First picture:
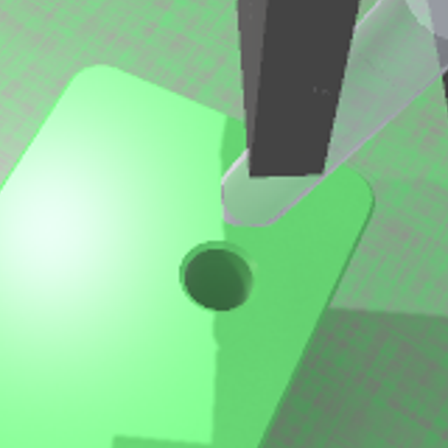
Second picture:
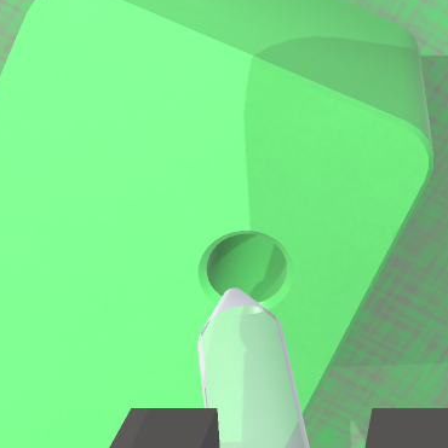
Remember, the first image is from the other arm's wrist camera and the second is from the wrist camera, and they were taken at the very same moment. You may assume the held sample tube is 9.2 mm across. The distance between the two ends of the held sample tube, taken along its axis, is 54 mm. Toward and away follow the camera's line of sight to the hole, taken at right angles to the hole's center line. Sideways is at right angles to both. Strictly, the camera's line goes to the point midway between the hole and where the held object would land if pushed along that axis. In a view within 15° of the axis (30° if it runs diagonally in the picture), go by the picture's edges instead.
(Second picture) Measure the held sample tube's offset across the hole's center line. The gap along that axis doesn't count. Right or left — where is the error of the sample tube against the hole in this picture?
Left
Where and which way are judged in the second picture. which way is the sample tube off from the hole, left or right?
left
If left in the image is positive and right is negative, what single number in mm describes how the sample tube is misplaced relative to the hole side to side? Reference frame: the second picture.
+0.9 mm
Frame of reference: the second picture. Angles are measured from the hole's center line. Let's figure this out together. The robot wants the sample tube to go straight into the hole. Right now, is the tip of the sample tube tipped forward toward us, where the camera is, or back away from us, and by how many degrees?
Forward toward us, 3 degrees.
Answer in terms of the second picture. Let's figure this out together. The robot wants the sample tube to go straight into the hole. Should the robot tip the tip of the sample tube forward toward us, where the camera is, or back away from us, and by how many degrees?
Back away from us, 3 degrees.
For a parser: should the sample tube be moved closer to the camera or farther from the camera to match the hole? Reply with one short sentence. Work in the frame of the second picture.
It should be moved farther from the camera.
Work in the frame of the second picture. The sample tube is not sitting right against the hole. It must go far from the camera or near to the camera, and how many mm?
Far from the camera, by 3.6 mm.
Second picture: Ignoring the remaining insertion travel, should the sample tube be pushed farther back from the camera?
Yes.
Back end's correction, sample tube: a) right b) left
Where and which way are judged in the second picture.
b
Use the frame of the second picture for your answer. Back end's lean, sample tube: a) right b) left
a
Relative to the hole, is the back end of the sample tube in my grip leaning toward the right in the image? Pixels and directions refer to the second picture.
Yes
